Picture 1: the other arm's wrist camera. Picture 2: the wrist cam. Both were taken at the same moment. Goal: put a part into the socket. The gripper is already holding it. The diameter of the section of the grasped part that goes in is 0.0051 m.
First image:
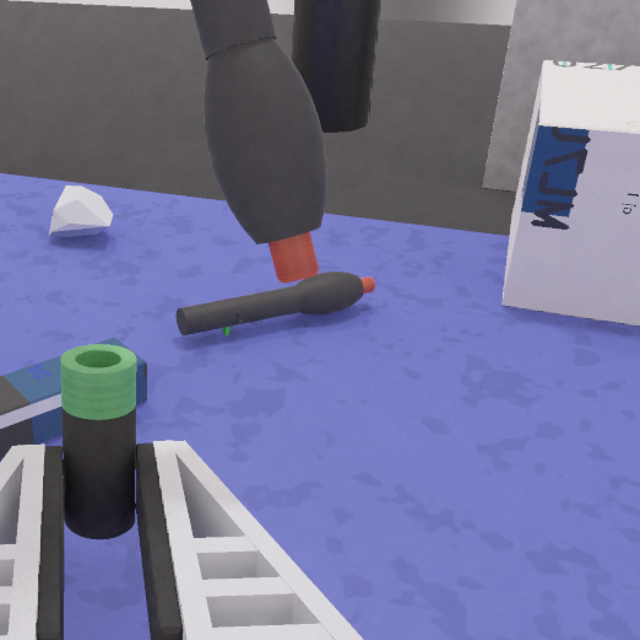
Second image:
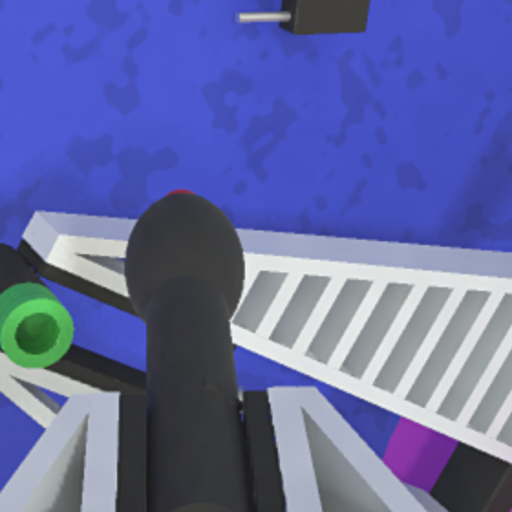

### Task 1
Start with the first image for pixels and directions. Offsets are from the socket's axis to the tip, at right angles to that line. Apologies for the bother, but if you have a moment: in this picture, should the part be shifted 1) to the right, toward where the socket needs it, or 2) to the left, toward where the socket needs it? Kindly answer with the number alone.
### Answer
2
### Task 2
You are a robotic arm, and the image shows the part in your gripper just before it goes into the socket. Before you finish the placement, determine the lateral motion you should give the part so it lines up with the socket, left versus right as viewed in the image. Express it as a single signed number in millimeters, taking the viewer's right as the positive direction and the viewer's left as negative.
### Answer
-24.3 mm
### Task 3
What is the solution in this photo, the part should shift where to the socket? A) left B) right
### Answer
A
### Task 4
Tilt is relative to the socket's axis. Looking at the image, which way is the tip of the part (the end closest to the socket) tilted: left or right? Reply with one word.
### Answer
right
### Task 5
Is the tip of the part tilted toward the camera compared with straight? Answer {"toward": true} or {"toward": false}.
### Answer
{"toward": true}
